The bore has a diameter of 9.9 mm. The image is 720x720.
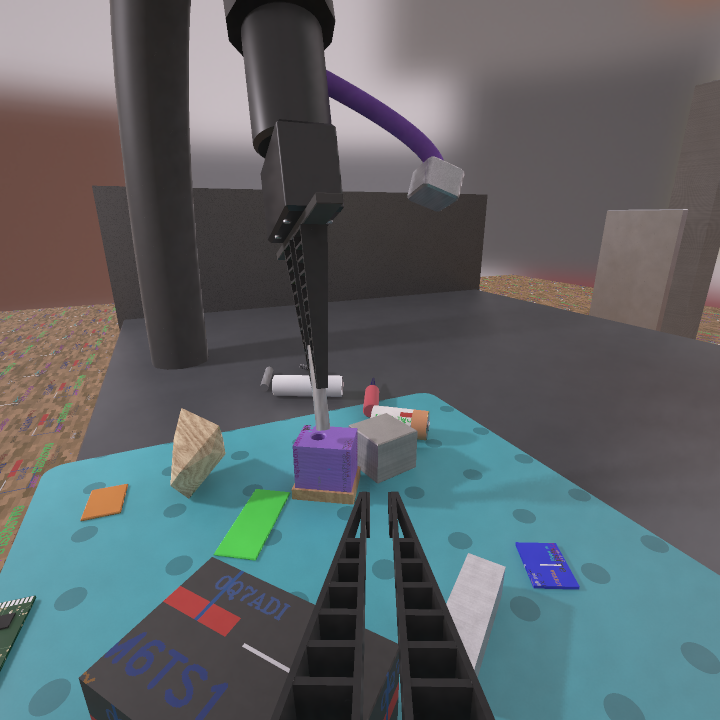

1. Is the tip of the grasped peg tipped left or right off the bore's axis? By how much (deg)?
4° right
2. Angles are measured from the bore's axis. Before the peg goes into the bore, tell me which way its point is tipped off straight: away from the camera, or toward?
Toward
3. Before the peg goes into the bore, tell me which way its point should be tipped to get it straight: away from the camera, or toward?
Away
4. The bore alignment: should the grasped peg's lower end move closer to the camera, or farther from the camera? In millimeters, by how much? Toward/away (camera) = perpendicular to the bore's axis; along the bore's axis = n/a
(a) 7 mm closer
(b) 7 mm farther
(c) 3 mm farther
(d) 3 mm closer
b
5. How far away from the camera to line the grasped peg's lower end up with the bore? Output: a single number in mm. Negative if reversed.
+7
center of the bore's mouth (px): [318, 436]
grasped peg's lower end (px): [323, 429]
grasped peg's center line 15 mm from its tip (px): [321, 407]
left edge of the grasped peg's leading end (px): [316, 430]
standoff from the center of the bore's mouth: 9 mm
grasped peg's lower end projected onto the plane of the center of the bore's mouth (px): [323, 440]
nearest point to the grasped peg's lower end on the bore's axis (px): [318, 424]
